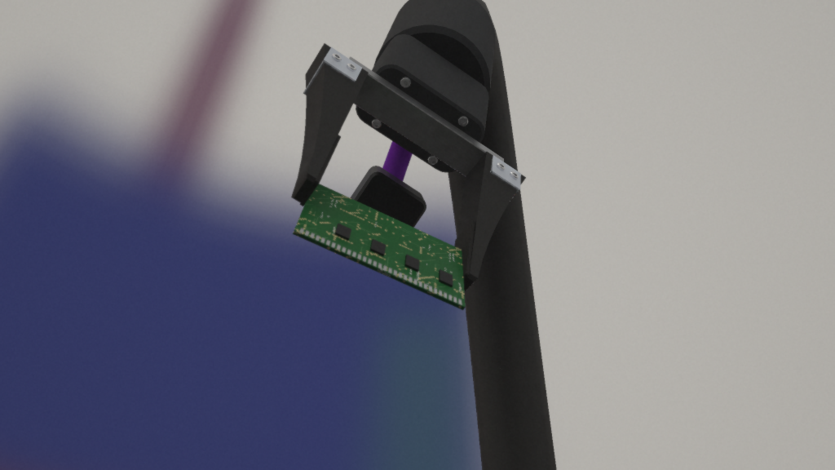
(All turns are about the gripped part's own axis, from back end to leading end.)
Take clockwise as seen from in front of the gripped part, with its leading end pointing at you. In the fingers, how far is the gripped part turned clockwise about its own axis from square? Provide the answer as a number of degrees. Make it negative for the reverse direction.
-7

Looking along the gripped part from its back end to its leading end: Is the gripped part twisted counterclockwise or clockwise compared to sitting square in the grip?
Clockwise

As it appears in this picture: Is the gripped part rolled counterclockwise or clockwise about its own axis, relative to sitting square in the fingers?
Counterclockwise
